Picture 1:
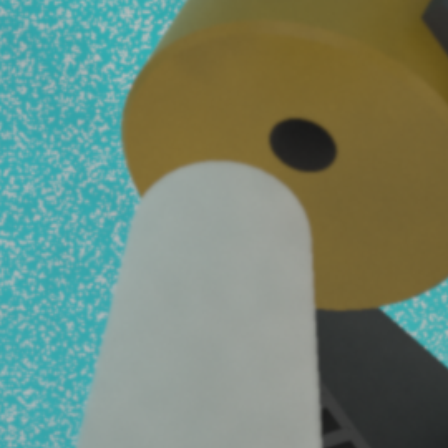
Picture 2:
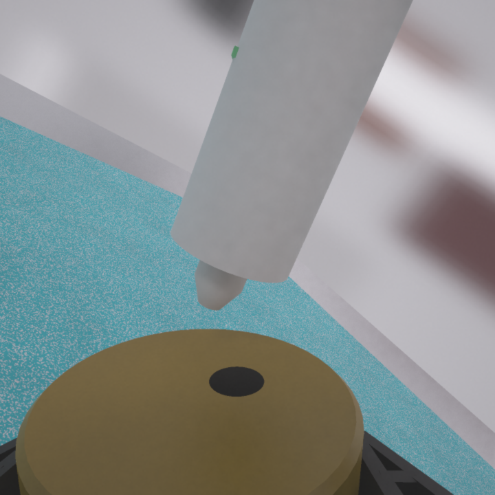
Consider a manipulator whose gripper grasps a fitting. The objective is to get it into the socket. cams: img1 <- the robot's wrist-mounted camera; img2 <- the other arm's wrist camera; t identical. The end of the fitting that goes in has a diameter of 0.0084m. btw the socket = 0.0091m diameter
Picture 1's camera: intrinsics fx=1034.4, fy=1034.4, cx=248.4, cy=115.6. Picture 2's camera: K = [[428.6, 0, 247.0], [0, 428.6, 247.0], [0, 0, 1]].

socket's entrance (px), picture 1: (302,145)
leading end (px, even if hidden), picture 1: (224,197)
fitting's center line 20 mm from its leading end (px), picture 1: (215,294)
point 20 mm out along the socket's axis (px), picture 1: (256,257)
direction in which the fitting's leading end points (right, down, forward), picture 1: [0.03, -0.43, 0.90]
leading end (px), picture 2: (209,303)
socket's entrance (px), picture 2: (236,380)
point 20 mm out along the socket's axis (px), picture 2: (237,263)
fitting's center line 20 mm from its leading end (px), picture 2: (254,193)
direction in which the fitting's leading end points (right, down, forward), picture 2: [-0.37, 0.89, 0.25]
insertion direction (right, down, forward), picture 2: [-0.01, 0.97, 0.24]
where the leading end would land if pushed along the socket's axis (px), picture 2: (210,365)
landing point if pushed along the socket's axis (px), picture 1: (253,137)
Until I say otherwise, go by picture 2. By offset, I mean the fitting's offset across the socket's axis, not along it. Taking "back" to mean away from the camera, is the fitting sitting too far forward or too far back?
too far back
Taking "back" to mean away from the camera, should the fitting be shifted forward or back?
forward
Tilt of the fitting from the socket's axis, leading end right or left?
left
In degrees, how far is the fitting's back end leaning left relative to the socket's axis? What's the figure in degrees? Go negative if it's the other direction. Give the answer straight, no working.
-21
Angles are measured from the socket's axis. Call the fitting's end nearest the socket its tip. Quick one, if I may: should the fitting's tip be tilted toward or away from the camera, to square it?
Toward
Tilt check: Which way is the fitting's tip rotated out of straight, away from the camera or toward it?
The tip is rotated 3° away from the camera.
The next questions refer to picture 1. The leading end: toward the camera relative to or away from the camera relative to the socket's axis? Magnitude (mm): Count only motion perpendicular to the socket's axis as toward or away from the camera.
2.2 mm away
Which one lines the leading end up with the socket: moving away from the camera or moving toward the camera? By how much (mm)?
2.2 mm toward
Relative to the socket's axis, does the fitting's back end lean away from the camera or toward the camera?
toward
